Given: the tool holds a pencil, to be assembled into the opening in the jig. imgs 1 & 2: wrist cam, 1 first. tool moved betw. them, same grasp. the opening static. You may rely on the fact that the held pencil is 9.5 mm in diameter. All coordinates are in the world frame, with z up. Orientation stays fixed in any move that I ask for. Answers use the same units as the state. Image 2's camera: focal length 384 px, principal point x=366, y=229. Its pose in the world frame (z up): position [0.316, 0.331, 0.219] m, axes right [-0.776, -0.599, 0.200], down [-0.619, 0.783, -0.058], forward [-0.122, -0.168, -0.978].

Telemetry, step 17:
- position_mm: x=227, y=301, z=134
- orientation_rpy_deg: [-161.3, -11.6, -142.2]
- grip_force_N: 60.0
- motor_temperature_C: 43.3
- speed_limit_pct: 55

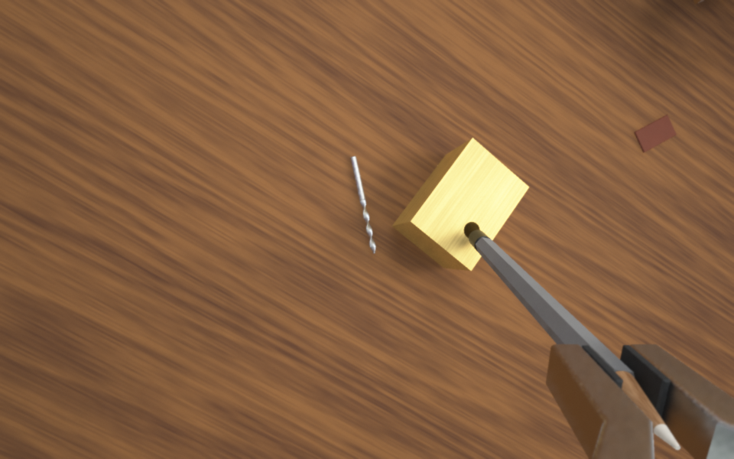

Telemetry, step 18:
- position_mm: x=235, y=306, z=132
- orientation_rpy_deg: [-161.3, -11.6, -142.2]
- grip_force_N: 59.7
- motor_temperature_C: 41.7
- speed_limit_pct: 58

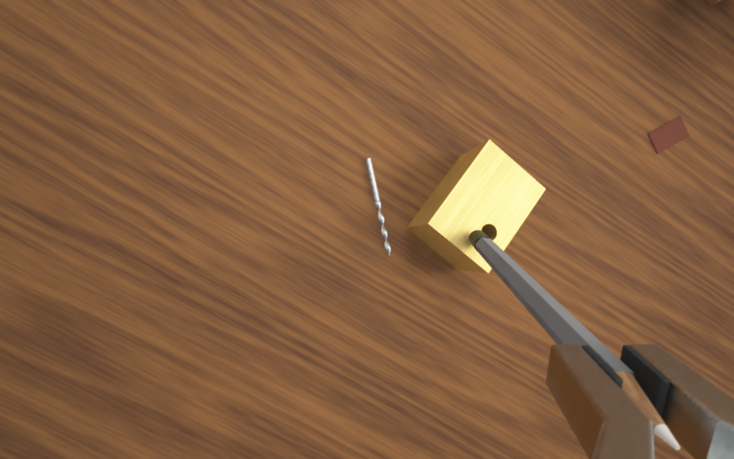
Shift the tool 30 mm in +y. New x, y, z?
x=235, y=336, z=132
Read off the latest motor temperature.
41.7 C
